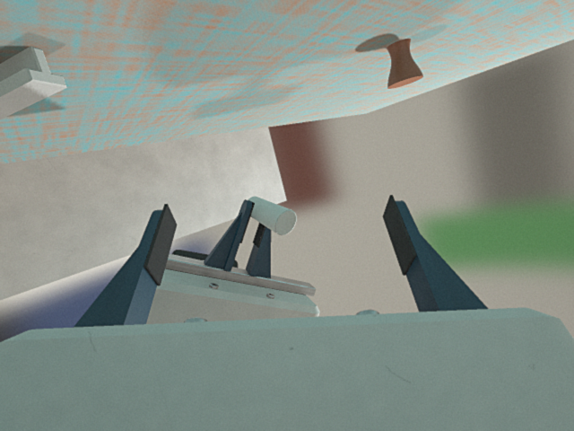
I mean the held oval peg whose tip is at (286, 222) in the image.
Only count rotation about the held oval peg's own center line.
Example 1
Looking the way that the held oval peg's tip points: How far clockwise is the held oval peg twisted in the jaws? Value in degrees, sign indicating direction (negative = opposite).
-15
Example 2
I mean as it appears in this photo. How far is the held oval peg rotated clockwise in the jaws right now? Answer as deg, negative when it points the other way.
+15
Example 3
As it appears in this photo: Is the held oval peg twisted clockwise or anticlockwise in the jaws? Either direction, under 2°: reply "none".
clockwise
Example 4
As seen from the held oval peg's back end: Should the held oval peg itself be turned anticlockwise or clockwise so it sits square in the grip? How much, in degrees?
clockwise, 15°
